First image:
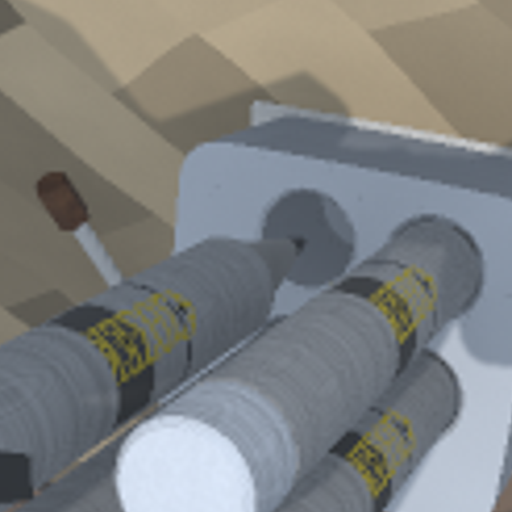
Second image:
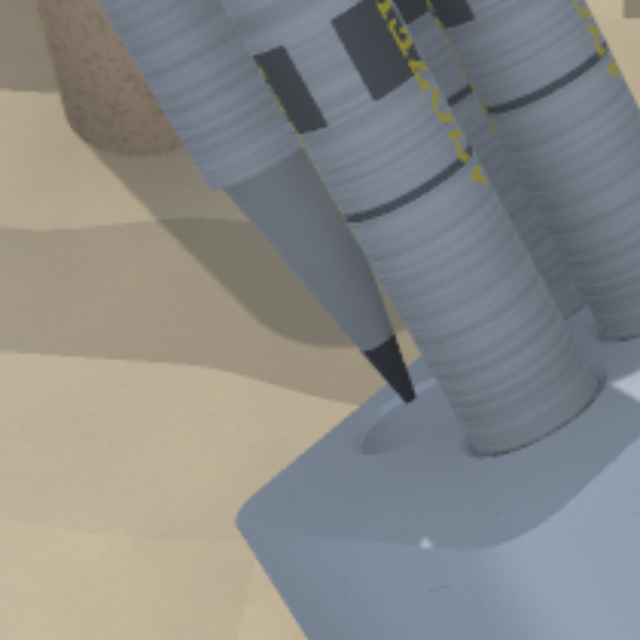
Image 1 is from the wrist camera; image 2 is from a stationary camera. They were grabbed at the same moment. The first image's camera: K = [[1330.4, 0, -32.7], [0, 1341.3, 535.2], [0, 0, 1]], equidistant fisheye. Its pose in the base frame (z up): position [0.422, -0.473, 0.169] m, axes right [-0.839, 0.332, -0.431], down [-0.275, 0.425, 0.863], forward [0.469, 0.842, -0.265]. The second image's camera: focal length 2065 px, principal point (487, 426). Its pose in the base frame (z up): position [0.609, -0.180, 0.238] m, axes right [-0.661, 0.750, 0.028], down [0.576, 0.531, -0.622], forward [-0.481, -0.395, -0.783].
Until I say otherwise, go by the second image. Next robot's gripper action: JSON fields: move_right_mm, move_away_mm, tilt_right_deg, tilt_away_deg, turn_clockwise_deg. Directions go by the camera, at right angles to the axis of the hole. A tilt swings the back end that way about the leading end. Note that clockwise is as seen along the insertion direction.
{"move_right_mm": 0.2, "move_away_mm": -0.1, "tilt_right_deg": 0, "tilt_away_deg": 0, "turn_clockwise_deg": 0}
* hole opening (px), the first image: (306, 240)
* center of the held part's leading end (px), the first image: (302, 241)
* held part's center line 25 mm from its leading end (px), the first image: (249, 273)
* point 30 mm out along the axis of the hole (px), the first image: (242, 279)
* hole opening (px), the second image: (419, 410)
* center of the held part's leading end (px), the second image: (410, 399)
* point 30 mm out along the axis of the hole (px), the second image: (298, 201)
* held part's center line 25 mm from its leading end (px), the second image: (310, 226)
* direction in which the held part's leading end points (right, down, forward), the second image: [0.46, 0.82, 0.35]
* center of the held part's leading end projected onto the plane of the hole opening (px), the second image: (417, 411)
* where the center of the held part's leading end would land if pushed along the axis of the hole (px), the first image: (305, 239)
